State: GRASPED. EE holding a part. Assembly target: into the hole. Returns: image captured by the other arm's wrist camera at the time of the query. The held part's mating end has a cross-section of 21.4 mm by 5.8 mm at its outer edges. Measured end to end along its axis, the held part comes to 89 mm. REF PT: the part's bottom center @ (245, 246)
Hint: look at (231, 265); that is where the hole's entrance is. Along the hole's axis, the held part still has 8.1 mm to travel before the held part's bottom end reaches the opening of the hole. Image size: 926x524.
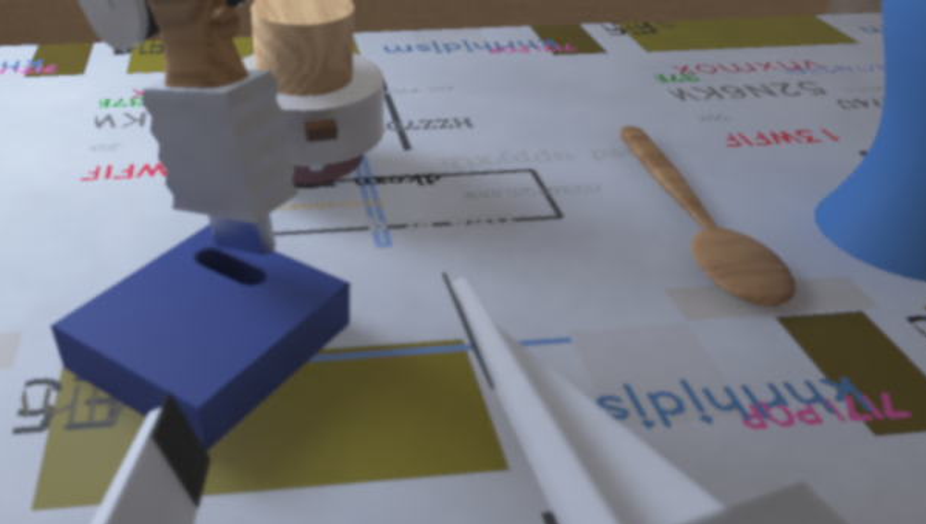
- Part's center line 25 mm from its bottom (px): (225, 160)
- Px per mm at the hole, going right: 3.5
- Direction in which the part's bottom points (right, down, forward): [0.15, 0.81, 0.57]
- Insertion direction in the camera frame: [0.00, 0.73, 0.68]
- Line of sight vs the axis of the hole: 55 degrees
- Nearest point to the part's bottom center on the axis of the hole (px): (228, 241)
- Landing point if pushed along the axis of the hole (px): (247, 269)
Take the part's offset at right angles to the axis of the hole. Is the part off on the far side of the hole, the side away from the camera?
No
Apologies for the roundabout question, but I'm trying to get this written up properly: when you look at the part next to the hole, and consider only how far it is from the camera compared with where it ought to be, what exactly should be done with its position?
Move it farther from the camera
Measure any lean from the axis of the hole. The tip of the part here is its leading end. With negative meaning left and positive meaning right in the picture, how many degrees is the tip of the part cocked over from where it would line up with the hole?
7°
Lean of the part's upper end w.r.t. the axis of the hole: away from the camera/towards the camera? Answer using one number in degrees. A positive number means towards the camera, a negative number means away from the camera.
-9
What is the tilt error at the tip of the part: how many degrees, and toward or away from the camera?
9° toward the camera
